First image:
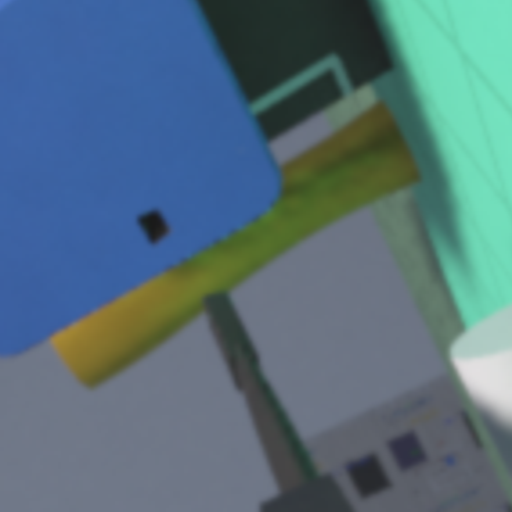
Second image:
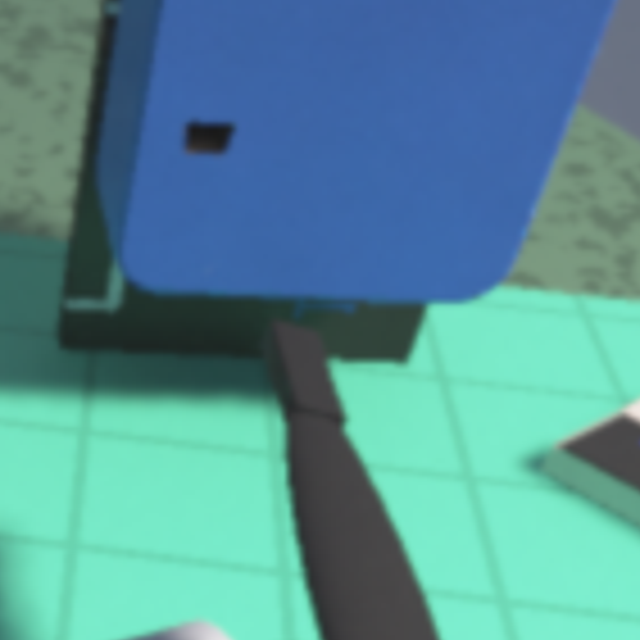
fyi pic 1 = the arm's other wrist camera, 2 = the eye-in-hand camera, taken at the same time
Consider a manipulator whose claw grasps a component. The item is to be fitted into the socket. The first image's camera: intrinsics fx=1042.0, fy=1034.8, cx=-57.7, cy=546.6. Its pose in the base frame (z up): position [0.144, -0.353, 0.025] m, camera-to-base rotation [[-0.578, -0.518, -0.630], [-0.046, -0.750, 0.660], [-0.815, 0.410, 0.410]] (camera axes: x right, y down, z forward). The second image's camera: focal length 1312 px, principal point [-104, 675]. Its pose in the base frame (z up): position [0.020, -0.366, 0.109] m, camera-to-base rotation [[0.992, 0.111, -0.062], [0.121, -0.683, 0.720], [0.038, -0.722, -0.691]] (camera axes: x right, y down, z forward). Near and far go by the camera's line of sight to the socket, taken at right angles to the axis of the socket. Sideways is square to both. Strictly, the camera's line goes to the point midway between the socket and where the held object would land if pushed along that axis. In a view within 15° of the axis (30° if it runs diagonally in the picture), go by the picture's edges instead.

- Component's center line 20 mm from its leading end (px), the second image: [322, 452]
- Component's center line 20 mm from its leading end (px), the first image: [255, 389]
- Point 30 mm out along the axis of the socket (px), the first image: [180, 319]
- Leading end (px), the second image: [287, 338]
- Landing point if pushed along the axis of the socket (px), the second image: [228, 188]
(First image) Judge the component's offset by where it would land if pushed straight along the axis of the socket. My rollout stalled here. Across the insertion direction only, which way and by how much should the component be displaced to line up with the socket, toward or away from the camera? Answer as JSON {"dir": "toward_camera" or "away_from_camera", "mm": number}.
{"dir": "away_from_camera", "mm": 5.1}
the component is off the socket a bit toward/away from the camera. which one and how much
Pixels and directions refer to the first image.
toward, 5.1 mm
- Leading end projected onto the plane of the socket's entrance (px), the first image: [177, 187]
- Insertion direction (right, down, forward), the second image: [0.02, -0.69, 0.72]
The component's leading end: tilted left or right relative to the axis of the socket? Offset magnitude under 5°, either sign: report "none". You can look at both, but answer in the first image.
none
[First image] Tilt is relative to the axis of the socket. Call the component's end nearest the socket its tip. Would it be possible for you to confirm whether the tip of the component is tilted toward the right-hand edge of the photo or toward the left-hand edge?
It is tilted toward the left-hand edge.
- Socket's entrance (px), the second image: [207, 138]
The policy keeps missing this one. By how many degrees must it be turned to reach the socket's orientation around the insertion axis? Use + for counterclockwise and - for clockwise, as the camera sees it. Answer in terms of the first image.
14°
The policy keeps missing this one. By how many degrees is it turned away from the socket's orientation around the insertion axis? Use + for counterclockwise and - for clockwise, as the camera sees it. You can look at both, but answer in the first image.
-14°
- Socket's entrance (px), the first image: [154, 226]
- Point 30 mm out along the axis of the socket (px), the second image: [251, 247]
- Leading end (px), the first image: [218, 308]
